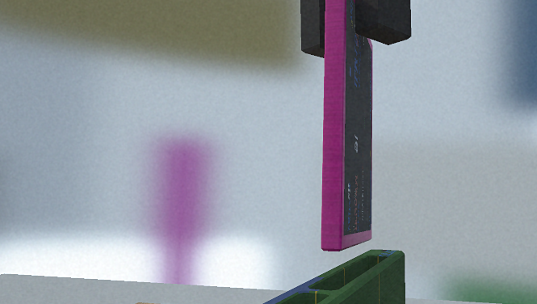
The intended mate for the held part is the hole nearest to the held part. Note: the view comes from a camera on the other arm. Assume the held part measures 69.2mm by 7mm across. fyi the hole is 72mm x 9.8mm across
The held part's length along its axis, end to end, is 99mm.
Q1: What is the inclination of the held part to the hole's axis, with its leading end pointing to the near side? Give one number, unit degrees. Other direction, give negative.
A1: 3
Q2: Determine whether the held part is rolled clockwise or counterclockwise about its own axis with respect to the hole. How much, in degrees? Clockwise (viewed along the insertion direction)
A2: 7 degrees counterclockwise
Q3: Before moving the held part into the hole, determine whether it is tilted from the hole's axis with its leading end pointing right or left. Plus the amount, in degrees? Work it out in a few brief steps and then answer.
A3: Leading end at [351, 244]
50 mm back along its center line: [352, 123]
If it were straight, that would be at [350, 121]
The difference has a component of 2.1 px right
At about 2.41 px/mm, that's 2.1 / 2.41 = 0.9 mm
Its back end leans asin(0.9 / 50) = 1° that way, so its leading end points left
So: 1 degree left
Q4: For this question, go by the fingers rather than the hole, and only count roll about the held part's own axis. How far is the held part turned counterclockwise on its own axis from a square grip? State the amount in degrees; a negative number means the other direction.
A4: 31
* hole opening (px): [355, 268]
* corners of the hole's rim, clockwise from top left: [306, 288], [368, 254], [388, 255], [335, 290]
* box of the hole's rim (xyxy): [306, 254, 388, 290]
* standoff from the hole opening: 9.2 mm
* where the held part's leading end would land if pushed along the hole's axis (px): [351, 267]
